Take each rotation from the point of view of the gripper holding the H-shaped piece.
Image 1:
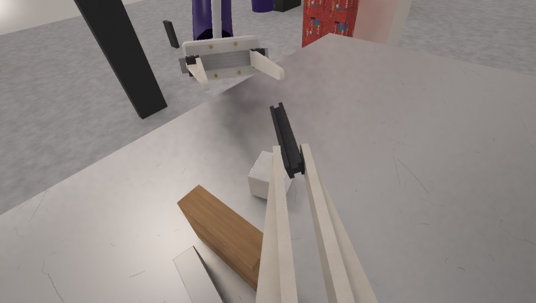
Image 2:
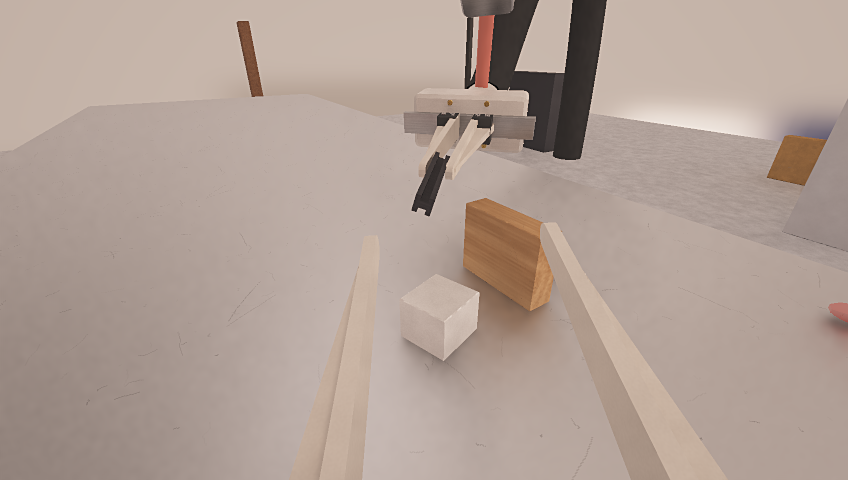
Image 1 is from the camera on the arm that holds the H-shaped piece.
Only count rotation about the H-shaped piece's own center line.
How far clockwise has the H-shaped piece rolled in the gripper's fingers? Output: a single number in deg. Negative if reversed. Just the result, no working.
-17
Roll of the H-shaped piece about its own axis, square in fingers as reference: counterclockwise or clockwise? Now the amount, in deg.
17° counterclockwise
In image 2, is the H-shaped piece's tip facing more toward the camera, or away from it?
toward
